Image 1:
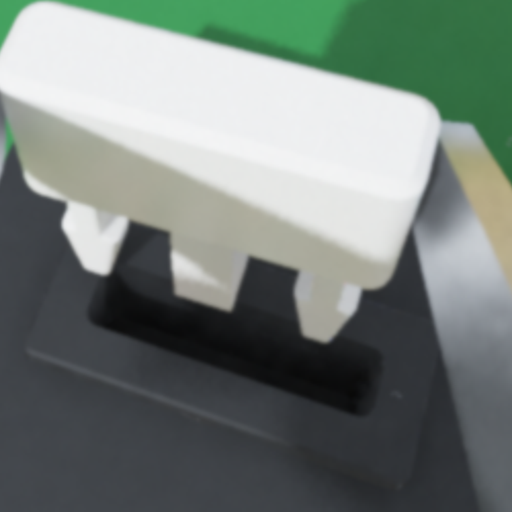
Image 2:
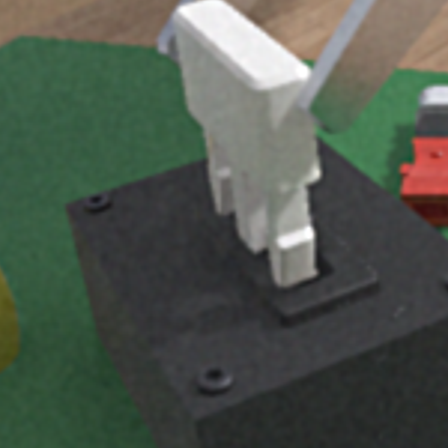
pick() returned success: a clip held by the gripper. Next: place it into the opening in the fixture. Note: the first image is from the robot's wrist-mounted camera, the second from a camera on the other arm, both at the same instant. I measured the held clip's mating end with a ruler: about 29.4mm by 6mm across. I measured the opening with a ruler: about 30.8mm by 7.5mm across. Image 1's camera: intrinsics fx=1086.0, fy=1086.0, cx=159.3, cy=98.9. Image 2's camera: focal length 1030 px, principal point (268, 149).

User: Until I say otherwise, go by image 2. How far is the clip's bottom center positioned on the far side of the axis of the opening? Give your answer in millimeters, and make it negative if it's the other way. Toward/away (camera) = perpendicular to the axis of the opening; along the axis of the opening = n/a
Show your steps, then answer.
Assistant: Image 2: bottom at (262, 239), opening at (277, 237)
Image 1: bottom at (211, 278), opening at (234, 336)
Let g be the gap along the axis, d the offset away from image 2's camera, and s the offset to the right in image 2
s ≈ -2.5 mm
In image 2 it looks 0.0 mm out along the axis: 0.85 g + 0.53 d = 0.0
In image 1 it looks -3.6 mm across the axis (right is positive): 0.91 d - 0.41 s = -3.6
Solving: g = 3.2 mm, d = -5.1 mm
Answer: -5.1
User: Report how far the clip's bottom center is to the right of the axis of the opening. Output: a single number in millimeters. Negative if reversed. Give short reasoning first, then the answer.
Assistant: Bottom at (262, 239), opening at (277, 237)
Gap along the axis ≈ 3.2 mm
Pushed straight in, it lands at (265, 255)
Its miss has a component of 14.6 px to the left
Scale that way ≈ 5.92 px/mm
Offset = 14.6 / 5.92 = 2.5 mm
Answer: -2.5
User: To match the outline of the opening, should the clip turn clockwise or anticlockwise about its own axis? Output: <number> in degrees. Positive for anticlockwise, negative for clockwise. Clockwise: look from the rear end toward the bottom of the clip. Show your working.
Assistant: Across its bottom, its midline runs from (246, 245) to (279, 233)
Matched to the opening, that would run from (246, 245) to (279, 233)
So it's rolled about 0°
Answer: 0
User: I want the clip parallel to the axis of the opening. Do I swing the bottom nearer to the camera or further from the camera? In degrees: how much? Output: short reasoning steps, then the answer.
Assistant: If it were straight, the clip would be seen about 58° from end-on
It's seen about 55° from end-on
Its rear end leans 58 - 55 = 3° nearer to the camera, so its bottom points further from the camera
Answer: 3 degrees nearer
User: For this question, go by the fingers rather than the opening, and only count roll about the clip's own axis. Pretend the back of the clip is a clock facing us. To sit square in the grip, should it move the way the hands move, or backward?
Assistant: It should move backward, 13°.
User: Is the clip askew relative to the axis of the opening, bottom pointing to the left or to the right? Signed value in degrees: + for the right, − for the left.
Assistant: -1
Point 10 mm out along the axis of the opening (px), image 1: (242, 303)
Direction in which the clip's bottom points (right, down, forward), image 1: [0.04, 0.52, 0.85]
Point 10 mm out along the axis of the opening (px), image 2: (269, 186)
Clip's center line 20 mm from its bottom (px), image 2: (248, 135)
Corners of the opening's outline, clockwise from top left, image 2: (223, 206), (260, 194), (338, 272), (297, 288)
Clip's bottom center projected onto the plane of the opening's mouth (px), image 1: (210, 289)
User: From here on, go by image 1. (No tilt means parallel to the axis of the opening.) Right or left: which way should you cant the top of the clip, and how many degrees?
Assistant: Right, 3 degrees
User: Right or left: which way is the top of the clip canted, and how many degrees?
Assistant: Left, 3 degrees
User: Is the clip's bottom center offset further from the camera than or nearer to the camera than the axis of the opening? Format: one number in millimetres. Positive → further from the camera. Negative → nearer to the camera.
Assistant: 4.5
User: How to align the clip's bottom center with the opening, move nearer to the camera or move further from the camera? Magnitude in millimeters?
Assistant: 4.5 mm nearer
